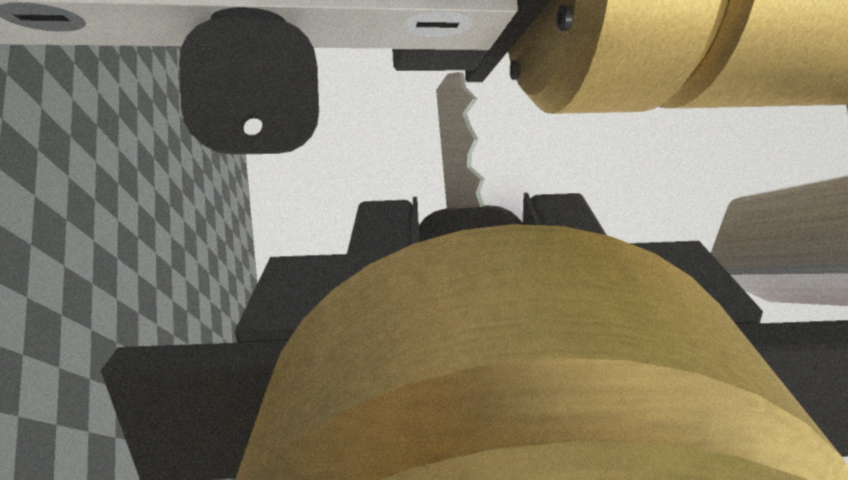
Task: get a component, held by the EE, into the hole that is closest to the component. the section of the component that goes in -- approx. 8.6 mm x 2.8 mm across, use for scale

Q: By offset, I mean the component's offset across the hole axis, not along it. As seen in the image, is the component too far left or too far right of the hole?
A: Too far right

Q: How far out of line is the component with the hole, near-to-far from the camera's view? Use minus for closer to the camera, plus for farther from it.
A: +2 mm

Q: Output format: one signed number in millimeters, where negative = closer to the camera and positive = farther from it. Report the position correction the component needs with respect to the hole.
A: -2

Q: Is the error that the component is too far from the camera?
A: Yes

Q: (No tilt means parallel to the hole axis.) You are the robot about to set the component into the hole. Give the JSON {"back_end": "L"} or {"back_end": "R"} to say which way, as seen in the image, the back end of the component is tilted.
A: {"back_end": "R"}

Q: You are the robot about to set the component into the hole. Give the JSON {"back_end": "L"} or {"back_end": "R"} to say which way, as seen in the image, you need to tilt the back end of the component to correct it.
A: {"back_end": "L"}

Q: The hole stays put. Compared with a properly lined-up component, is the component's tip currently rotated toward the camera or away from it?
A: The tip is rotated 9° toward the camera.
